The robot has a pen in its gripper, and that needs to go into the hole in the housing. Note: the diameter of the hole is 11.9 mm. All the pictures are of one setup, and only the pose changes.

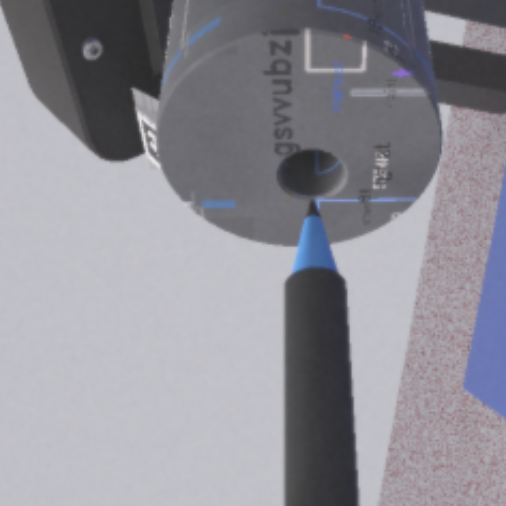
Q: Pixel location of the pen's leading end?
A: [312, 201]
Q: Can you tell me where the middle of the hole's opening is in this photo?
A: [312, 175]
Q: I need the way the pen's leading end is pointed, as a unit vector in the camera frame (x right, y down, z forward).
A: [-0.02, -0.82, 0.57]

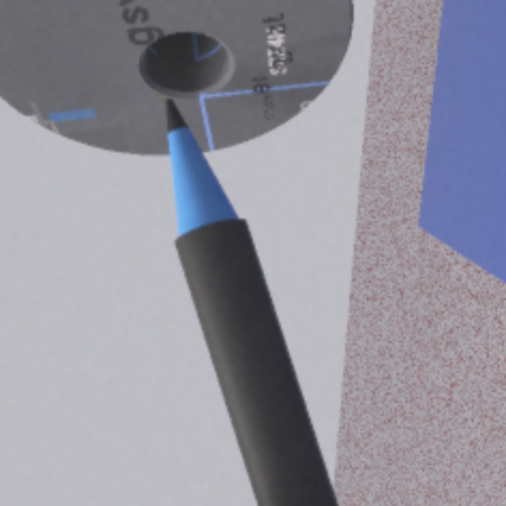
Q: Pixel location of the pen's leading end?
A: [168, 100]
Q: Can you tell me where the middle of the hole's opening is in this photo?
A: [187, 67]
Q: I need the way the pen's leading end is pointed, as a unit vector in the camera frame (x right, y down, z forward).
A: [-0.31, -0.95, 0.06]

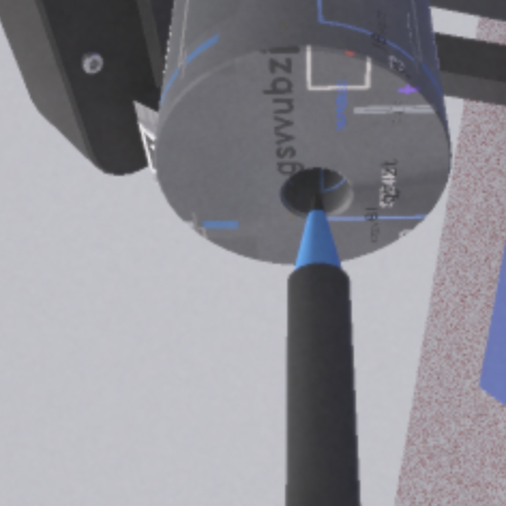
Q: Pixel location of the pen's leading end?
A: [316, 195]
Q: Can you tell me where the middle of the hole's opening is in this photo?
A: [316, 194]
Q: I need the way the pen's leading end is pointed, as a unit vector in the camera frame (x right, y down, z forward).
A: [-0.01, -0.84, 0.55]

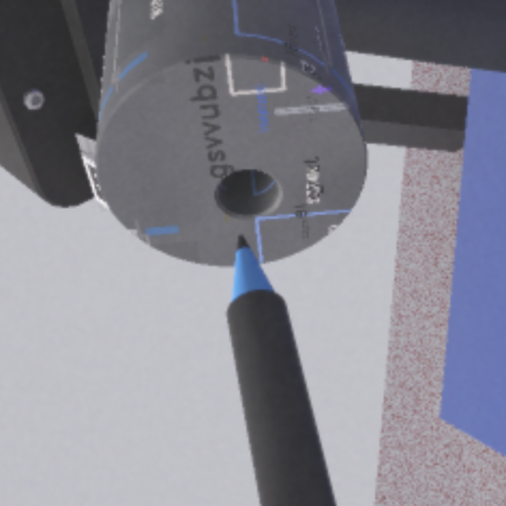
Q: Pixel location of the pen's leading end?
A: [240, 236]
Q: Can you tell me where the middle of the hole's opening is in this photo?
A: [248, 195]
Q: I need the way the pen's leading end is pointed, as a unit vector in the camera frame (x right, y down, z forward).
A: [-0.20, -0.74, 0.65]

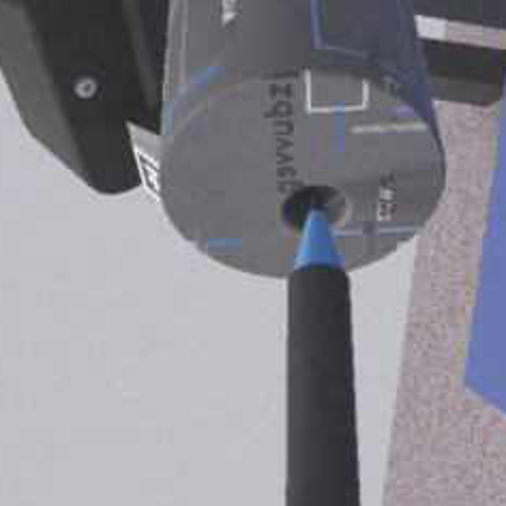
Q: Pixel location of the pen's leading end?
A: [316, 195]
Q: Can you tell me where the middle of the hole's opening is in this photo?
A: [316, 210]
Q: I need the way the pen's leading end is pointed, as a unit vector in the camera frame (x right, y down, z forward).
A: [-0.01, -0.84, 0.55]

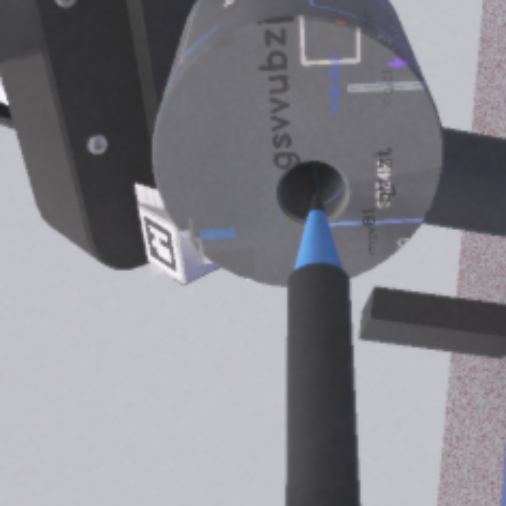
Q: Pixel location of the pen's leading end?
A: [316, 195]
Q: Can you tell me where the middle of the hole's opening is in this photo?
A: [313, 193]
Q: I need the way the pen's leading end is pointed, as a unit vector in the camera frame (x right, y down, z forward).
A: [-0.01, -0.84, 0.55]

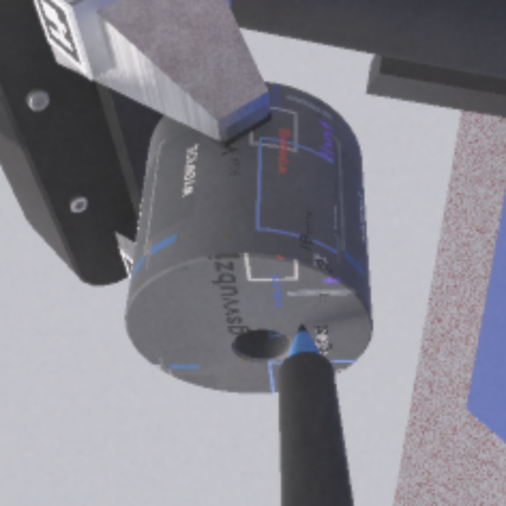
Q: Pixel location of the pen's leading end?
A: [301, 326]
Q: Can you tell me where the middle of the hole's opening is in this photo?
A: [262, 346]
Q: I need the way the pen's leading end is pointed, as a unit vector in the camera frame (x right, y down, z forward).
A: [-0.06, -0.48, 0.88]

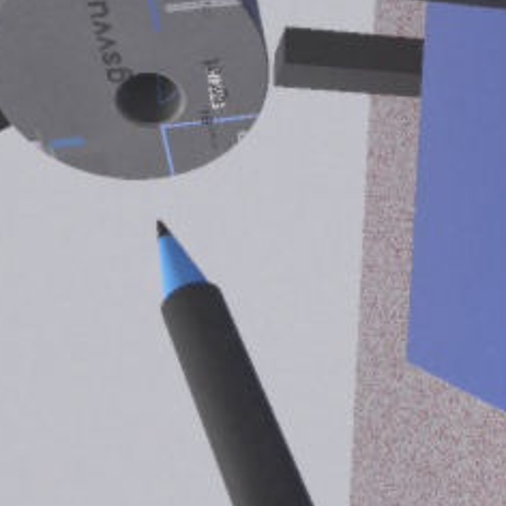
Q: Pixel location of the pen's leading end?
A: [159, 222]
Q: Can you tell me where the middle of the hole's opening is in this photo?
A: [150, 101]
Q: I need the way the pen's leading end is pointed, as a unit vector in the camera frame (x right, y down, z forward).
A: [-0.38, -0.76, 0.53]
